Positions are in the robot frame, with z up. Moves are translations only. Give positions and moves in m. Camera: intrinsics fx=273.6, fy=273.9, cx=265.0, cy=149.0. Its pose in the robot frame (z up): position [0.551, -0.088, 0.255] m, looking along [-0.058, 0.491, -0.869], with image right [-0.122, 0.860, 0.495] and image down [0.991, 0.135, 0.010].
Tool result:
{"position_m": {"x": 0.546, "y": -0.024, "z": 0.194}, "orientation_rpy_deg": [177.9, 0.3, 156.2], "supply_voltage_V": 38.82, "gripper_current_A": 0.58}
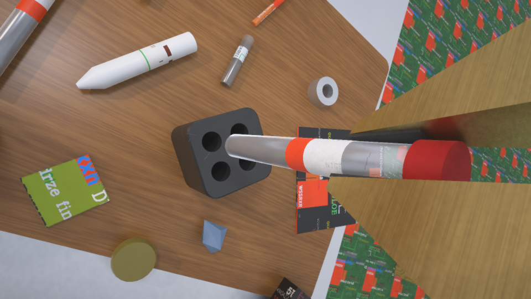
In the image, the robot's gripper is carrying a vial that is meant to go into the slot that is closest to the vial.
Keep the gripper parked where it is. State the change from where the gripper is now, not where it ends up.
{"x": 0.000, "y": 0.000, "z": 0.000}
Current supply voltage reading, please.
38.82 V
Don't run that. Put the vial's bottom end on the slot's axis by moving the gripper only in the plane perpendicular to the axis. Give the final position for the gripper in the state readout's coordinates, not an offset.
{"x": 0.543, "y": -0.023, "z": 0.194}
